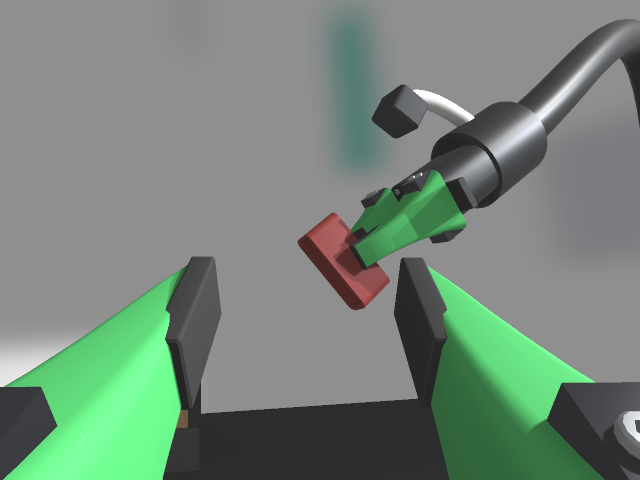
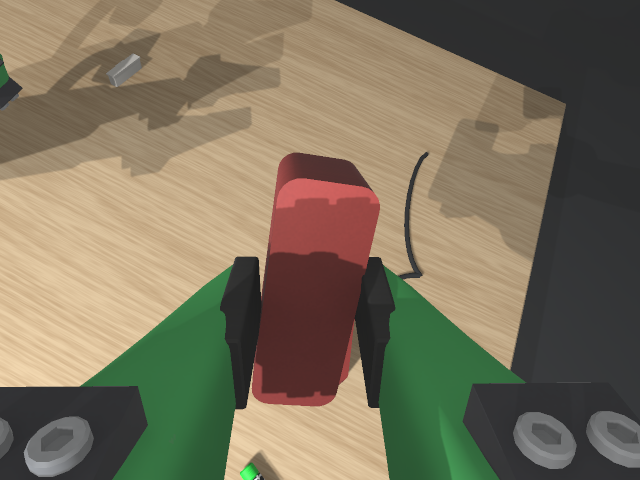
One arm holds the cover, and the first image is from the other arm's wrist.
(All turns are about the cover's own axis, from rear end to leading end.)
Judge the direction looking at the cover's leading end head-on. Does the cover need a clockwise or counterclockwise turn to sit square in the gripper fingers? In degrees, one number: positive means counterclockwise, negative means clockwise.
-8.7
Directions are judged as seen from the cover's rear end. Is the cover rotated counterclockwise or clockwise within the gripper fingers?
clockwise
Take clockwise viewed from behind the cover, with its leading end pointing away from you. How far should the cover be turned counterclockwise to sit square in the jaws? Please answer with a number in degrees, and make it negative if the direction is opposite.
+8.7
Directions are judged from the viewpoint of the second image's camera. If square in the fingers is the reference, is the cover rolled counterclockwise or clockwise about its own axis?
clockwise
